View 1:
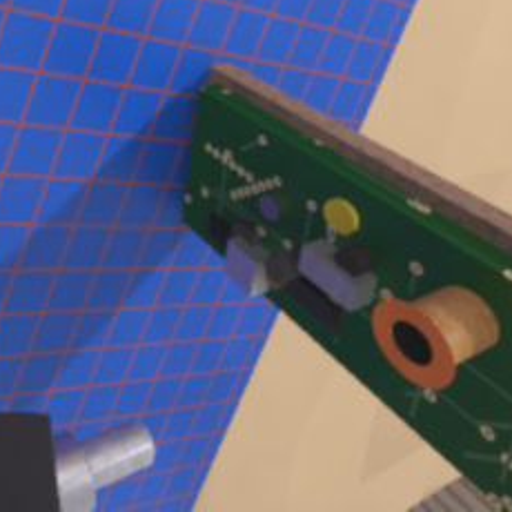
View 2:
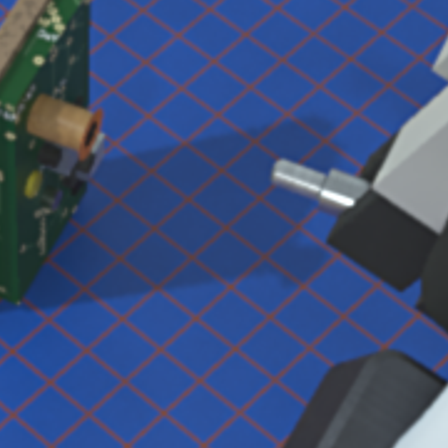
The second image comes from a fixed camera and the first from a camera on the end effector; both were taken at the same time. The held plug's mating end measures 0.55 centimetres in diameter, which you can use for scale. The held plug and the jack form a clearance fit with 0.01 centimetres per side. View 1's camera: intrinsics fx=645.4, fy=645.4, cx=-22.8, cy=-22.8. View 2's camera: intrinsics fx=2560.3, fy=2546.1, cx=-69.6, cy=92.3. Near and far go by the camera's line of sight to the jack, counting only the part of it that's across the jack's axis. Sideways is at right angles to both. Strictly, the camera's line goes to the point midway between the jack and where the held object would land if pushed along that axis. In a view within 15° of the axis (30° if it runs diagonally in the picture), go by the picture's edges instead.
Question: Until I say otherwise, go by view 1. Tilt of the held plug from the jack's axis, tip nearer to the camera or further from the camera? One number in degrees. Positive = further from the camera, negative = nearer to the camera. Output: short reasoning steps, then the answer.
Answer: If it were straight, the held plug would be seen about 64° from end-on
It's seen about 67° from end-on
Its tail end leans 67 - 64 = 3° further from the camera, so its tip points nearer to the camera
So: -3
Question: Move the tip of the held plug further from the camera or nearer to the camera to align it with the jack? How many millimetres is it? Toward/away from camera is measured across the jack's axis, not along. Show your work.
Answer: View 1: tip at (146, 439), jack at (411, 342)
View 2: tip at (273, 170), jack at (90, 134)
Let g be the gap along the axis, d the offset away from view 1's camera, and s the offset downward in view 1
s ≈ -2.9 mm
In view 1 it looks 37.8 mm out along the axis: 0.71 g + 0.71 d + 0.01 s = 37.8
In view 2 it looks 36.9 mm out along the axis: 0.97 g + 0.23 d - 0.11 s = 36.9
Solving: g = 32.9 mm, d = 20.4 mm
So: 20.4 mm nearer
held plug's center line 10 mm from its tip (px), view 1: (84, 466)
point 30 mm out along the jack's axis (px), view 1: (245, 423)
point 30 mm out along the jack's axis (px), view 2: (230, 187)
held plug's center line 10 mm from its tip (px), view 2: (320, 187)
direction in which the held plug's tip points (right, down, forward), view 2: [-0.90, -0.34, 0.26]
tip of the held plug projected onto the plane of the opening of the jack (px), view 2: (124, 113)
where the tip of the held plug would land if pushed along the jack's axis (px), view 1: (313, 362)
